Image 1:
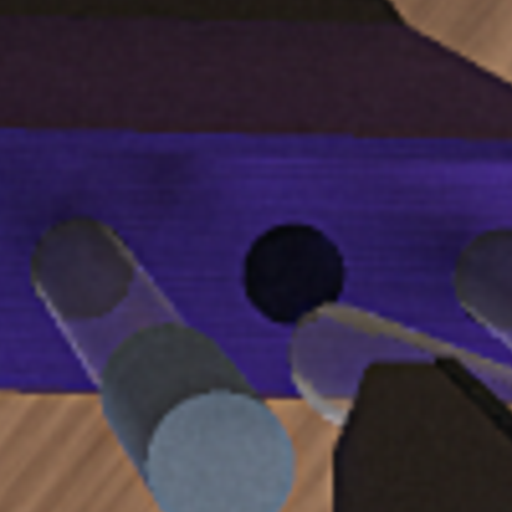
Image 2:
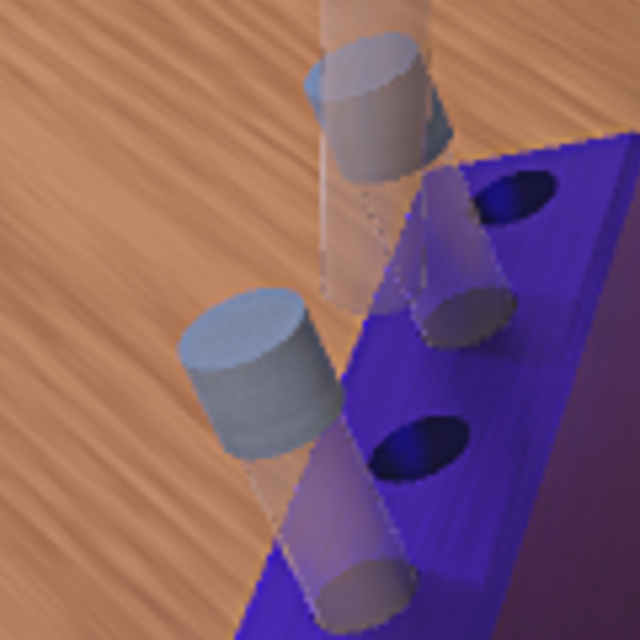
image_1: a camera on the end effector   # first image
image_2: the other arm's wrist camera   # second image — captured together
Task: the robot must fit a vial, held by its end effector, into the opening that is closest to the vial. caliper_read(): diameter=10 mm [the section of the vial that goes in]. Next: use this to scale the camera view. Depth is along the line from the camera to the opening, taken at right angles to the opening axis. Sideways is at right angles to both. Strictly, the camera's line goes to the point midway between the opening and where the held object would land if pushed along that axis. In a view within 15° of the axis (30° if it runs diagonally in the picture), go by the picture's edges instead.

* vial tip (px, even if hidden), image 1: (344, 363)
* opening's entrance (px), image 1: (293, 274)
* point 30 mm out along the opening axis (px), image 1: (481, 462)
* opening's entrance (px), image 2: (419, 449)
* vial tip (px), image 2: (371, 292)
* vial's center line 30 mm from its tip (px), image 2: (377, 9)
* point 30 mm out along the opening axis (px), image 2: (309, 200)
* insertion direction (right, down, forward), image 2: [0.31, 0.82, 0.48]
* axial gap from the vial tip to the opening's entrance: 16.4 mm
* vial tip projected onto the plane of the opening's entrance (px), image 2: (429, 425)
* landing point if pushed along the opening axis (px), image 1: (256, 271)

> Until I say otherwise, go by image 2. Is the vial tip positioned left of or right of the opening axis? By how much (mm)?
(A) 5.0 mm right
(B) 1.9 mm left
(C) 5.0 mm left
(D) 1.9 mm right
D

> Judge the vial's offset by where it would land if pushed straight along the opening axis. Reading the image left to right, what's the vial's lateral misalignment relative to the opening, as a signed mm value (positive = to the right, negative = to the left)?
+1.9 mm

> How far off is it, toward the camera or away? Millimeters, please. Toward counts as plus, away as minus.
-3.3 mm

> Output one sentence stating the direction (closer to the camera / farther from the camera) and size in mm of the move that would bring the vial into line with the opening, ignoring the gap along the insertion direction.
Move it 3.3 mm closer to the camera.

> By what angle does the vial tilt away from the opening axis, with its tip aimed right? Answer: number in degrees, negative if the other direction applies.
-21.6

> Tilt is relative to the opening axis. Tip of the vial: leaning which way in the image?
Left
